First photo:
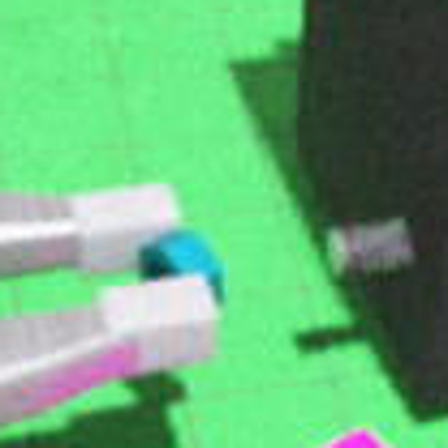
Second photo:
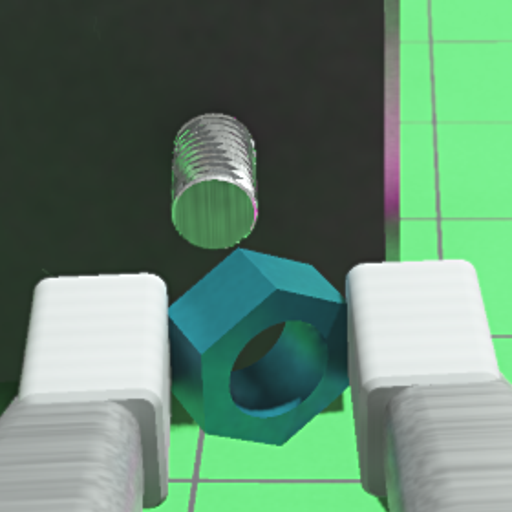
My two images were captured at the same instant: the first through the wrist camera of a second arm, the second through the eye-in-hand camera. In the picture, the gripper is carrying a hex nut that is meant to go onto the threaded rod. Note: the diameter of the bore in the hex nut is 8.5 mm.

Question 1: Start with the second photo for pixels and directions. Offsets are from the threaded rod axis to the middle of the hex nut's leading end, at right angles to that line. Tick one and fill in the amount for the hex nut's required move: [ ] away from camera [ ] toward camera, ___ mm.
Away from camera, 3.1 mm
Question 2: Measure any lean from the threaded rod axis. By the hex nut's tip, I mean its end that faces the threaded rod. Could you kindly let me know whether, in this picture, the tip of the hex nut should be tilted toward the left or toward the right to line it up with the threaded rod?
The tip should be tilted toward the right.
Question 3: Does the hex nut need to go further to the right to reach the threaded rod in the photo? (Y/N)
N
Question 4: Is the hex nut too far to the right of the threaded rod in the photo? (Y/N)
Y
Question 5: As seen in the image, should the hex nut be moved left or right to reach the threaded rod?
Left
